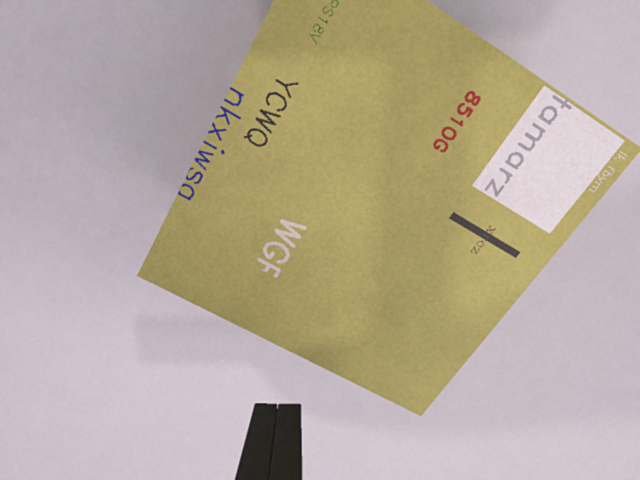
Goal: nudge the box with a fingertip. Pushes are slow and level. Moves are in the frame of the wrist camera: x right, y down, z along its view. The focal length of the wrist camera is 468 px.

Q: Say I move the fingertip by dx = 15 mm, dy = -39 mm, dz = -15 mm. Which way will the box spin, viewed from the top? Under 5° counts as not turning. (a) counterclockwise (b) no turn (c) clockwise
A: b

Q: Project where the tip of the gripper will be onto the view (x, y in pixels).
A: (332, 291)

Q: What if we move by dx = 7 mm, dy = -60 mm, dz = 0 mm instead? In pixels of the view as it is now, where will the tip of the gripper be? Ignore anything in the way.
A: (302, 209)

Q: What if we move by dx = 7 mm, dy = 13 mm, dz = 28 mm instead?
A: (306, 430)
